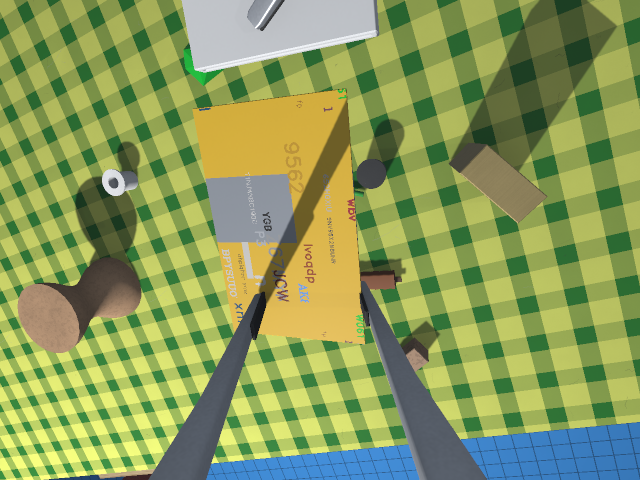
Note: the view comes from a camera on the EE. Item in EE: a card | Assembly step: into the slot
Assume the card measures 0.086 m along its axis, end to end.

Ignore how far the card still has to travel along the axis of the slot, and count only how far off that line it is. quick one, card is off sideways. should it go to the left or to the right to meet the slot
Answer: to the right

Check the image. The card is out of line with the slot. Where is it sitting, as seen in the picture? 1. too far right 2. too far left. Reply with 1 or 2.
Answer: 2

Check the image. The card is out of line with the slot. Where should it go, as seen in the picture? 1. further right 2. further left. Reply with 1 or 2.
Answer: 1

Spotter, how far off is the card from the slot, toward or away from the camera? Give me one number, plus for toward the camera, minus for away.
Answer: -3 mm

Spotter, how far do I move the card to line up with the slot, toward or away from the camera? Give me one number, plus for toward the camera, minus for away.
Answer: +3 mm

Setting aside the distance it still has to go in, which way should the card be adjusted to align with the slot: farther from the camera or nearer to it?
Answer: Nearer

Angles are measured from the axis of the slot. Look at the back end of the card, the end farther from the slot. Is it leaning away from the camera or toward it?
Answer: Away
